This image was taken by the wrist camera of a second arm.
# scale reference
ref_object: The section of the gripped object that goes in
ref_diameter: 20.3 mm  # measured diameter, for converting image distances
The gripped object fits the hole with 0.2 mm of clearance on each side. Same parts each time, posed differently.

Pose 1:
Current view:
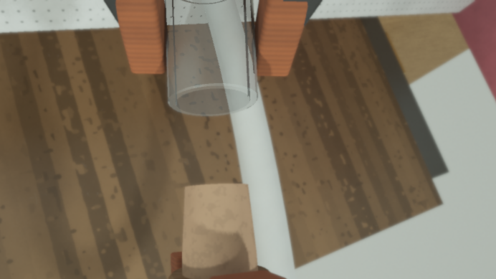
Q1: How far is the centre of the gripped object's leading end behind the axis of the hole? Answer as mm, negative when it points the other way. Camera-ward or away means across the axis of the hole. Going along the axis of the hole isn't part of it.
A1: 0.0

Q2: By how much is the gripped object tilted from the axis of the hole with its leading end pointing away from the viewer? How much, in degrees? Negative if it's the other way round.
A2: 0

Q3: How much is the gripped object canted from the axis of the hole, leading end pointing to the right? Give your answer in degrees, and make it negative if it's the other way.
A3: 0
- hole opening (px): (212, 103)

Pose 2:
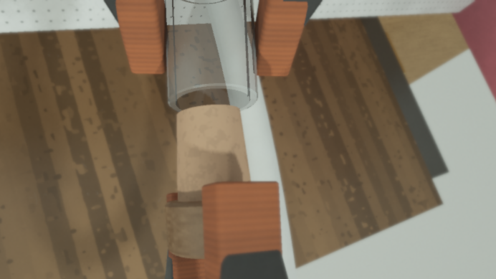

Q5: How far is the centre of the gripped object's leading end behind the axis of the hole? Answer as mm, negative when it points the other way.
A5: -1.1

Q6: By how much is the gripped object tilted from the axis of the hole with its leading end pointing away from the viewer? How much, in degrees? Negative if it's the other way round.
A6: -4

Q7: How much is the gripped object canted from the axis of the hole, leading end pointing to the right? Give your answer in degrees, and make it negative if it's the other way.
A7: -2
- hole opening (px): (212, 103)

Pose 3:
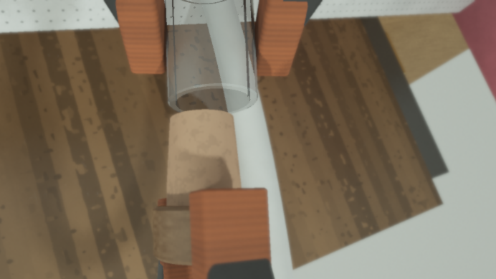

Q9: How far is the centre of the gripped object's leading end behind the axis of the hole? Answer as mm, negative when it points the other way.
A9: -1.4

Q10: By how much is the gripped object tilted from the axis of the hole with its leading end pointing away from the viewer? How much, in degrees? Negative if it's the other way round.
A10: -1

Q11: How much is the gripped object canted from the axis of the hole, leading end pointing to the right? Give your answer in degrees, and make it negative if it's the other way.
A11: 0
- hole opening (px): (212, 103)

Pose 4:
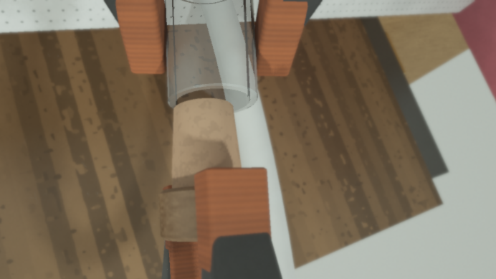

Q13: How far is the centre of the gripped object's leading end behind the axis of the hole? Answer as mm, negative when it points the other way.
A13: 4.1

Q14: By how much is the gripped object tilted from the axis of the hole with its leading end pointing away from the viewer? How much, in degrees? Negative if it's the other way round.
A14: 1

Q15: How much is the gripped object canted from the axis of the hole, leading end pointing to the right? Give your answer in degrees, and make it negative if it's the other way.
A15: -1
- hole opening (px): (212, 103)

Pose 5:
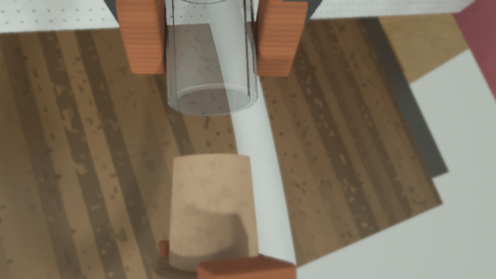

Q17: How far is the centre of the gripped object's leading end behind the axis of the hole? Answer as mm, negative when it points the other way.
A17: -14.0

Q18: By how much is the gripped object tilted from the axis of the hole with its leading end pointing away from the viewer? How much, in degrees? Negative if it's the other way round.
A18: -3

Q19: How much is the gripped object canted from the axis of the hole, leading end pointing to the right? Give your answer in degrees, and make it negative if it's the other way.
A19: 1
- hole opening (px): (212, 103)

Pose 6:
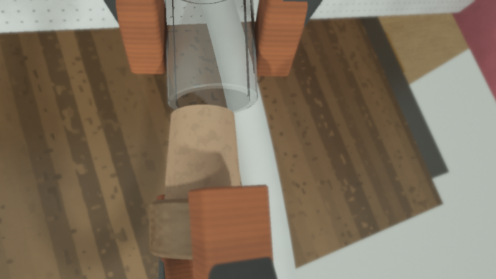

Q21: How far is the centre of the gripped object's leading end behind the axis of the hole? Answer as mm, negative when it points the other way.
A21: -1.1

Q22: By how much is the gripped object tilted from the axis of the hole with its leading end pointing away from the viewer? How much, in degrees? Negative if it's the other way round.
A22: 2

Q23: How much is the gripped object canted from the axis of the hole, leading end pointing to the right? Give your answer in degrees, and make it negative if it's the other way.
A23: 2
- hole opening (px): (212, 103)

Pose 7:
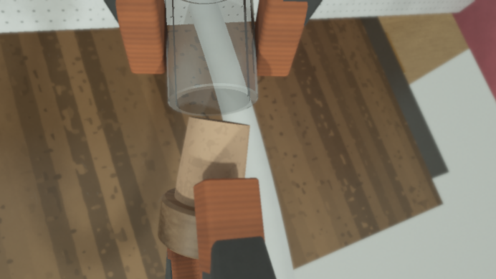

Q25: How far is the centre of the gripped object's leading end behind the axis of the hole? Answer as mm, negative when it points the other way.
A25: 1.5

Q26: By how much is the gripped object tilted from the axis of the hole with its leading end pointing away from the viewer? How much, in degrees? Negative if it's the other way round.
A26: -18

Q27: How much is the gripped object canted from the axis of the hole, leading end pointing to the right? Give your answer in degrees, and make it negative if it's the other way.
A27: 11
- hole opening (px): (212, 103)

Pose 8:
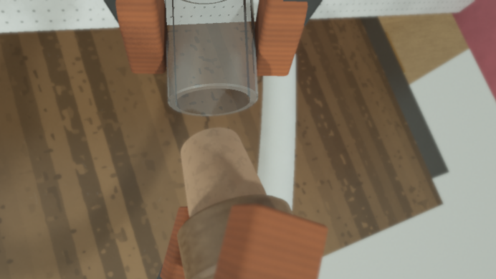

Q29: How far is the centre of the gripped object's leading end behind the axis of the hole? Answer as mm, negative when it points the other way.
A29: 2.3

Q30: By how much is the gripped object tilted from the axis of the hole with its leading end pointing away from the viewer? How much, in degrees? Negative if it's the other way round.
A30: 26

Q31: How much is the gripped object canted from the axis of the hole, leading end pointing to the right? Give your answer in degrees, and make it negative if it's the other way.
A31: -12
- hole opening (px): (212, 103)
